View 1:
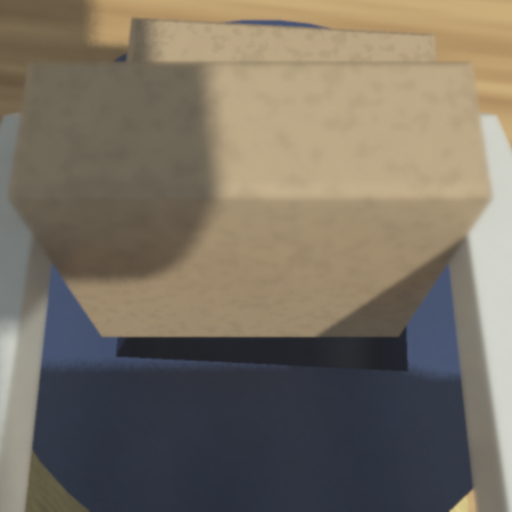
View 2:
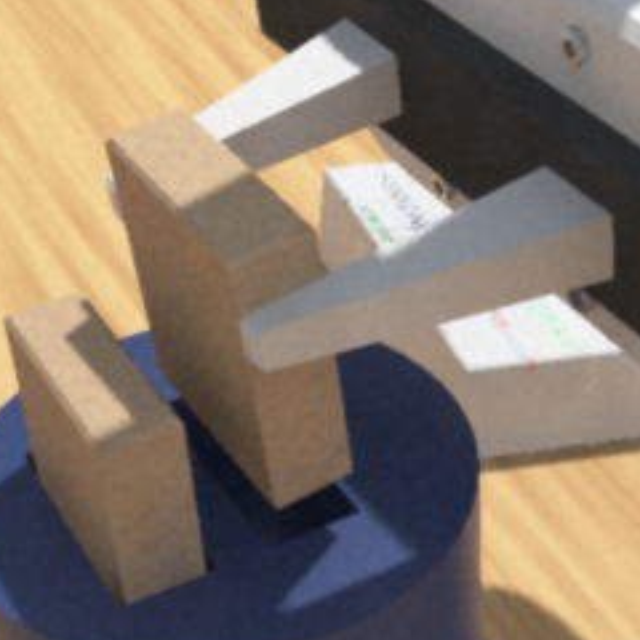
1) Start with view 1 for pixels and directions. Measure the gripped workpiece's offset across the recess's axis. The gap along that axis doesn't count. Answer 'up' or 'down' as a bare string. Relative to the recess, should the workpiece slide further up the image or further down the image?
down
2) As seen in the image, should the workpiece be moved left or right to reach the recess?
Right
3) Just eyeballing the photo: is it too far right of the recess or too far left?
It's too far left.
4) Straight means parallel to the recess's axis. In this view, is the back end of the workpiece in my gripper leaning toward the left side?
Yes
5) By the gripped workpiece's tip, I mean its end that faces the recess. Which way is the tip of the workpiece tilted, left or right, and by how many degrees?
Right, 1.8 degrees
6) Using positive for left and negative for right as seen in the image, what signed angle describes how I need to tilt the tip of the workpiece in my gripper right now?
1.8°
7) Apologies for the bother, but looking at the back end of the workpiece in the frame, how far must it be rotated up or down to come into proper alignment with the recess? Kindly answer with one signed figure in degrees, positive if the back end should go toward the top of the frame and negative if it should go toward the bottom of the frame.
-4.4°
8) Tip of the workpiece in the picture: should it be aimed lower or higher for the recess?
higher
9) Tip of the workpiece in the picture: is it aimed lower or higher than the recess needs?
lower
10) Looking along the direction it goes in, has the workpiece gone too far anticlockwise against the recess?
Yes
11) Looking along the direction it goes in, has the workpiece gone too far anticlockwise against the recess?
Yes
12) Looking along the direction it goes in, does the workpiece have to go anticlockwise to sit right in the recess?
No
